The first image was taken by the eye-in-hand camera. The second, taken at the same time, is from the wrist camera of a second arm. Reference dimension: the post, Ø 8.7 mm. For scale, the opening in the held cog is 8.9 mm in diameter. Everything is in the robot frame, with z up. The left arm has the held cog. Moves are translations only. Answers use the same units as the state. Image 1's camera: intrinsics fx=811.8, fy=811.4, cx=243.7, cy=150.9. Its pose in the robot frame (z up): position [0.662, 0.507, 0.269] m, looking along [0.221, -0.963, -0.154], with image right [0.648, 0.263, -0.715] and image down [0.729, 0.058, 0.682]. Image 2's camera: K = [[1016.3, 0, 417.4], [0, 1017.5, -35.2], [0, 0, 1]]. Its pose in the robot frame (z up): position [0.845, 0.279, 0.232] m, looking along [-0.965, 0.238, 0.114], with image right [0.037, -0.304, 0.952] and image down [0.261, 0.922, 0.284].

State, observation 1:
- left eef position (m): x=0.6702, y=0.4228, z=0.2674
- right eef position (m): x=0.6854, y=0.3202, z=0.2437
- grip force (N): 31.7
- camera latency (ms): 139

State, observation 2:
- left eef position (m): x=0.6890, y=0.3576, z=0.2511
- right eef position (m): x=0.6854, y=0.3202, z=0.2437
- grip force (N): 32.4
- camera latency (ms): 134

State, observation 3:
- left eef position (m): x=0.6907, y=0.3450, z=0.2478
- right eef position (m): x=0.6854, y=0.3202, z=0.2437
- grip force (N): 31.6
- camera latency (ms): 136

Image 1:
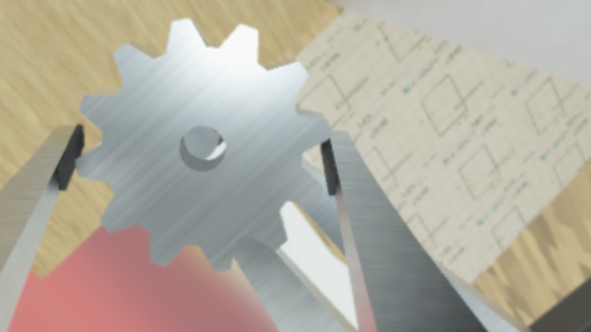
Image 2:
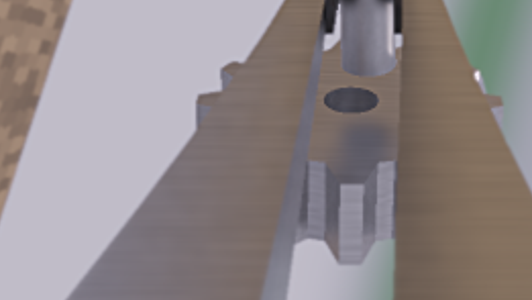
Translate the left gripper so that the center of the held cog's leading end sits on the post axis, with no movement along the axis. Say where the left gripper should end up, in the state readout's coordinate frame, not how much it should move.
x=0.6906, y=0.3441, z=0.2506

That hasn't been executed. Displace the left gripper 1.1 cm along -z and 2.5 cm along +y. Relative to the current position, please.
x=0.0000, y=0.0250, z=-0.0110
